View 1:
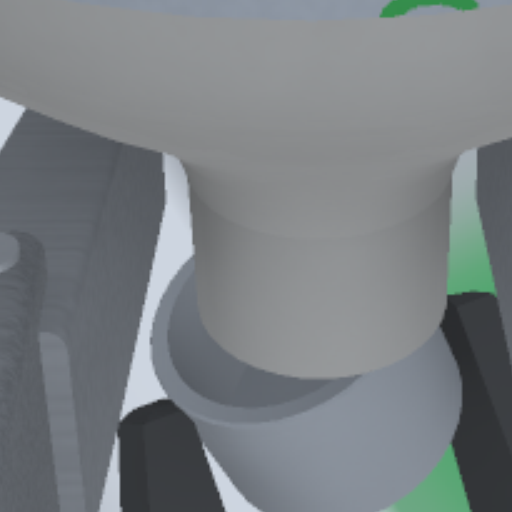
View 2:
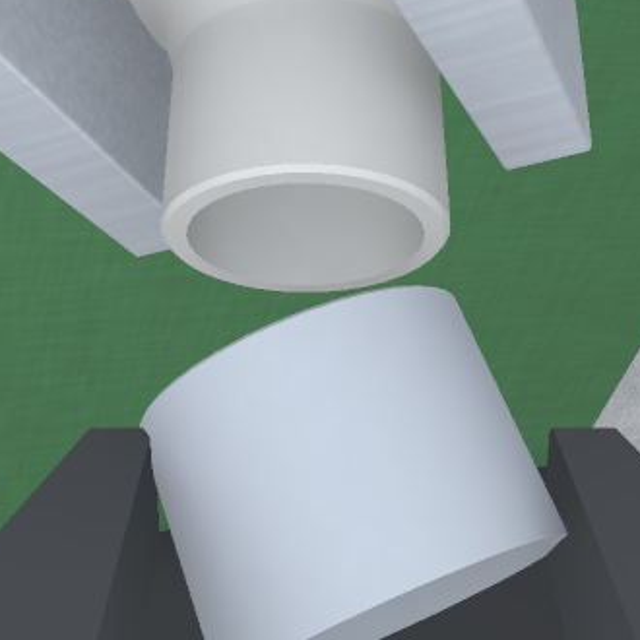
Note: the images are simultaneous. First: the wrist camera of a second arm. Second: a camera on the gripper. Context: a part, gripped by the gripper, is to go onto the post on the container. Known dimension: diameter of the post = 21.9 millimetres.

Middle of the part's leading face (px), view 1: (277, 305)
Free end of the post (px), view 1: (322, 297)
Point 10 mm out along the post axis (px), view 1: (324, 381)
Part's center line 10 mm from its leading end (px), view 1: (312, 363)
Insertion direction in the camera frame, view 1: [0.02, -0.83, -0.56]
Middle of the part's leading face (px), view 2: (301, 367)
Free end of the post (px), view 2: (305, 238)
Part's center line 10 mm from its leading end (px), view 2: (350, 491)
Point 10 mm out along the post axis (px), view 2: (304, 367)
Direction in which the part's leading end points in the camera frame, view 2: [-0.37, -0.79, 0.49]
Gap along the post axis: 7.0 mm
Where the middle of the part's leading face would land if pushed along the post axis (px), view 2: (301, 283)
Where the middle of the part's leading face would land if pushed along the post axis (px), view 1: (275, 246)
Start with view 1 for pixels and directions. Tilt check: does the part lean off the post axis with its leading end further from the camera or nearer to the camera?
Nearer
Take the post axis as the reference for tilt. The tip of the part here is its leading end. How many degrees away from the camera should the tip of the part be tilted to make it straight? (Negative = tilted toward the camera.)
12°
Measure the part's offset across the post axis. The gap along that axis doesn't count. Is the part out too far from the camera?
Yes
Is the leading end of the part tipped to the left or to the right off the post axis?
Left
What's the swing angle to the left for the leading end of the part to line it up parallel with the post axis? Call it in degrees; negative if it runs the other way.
-18
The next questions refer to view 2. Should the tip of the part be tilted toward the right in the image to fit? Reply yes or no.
yes
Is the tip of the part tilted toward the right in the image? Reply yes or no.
no
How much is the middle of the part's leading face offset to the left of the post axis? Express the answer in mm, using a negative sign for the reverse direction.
+0.3
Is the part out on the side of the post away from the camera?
Yes
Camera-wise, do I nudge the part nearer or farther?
nearer
